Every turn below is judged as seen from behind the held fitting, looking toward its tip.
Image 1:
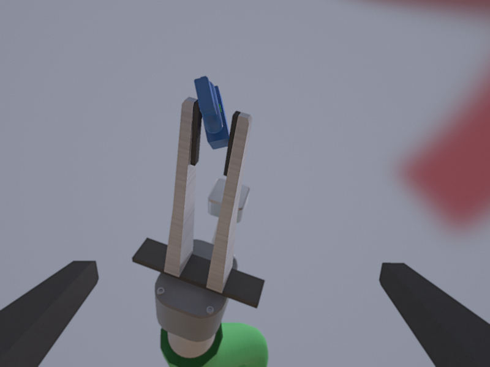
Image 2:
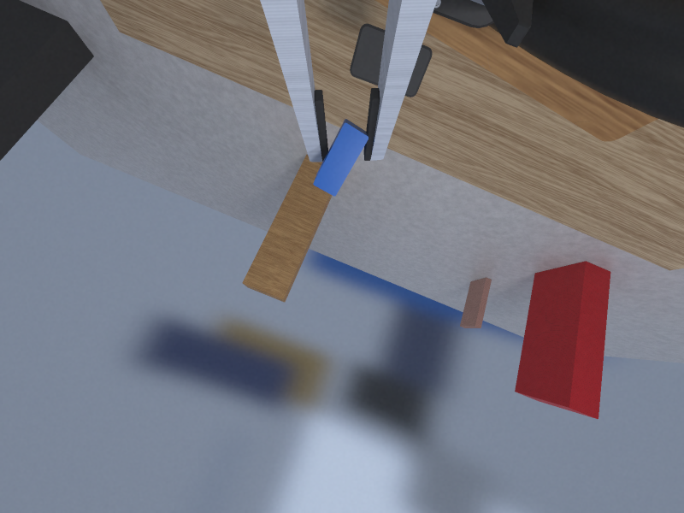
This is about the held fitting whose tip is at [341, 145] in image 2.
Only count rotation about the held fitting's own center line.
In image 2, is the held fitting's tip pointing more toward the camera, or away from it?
Away

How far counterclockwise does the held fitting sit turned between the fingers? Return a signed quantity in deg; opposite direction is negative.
-31.1

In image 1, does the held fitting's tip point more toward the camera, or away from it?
Toward

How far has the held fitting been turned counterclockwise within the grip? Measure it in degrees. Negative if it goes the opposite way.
-31.1
